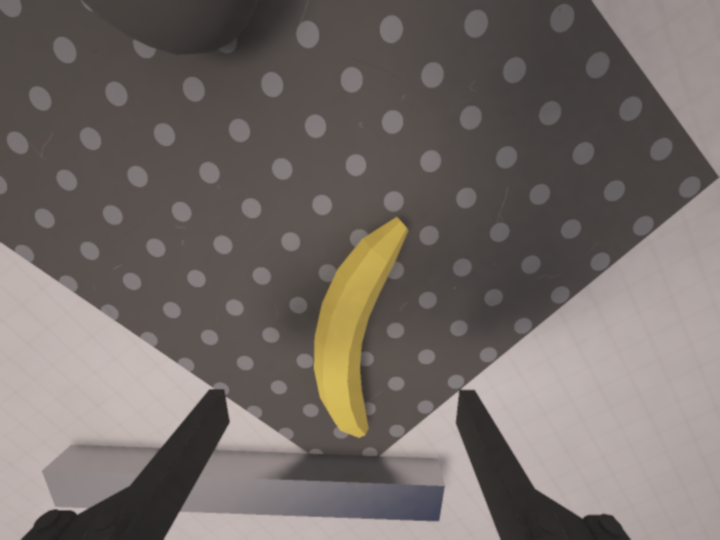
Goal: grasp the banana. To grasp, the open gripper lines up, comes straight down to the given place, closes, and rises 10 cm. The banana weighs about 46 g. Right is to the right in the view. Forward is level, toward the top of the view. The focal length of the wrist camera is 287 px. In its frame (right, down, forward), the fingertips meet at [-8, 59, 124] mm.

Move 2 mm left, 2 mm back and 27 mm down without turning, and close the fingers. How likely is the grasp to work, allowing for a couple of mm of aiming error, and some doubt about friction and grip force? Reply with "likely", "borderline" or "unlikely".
unlikely

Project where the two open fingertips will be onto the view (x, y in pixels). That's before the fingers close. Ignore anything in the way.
[246, 370] and [436, 371]

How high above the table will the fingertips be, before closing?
25 mm
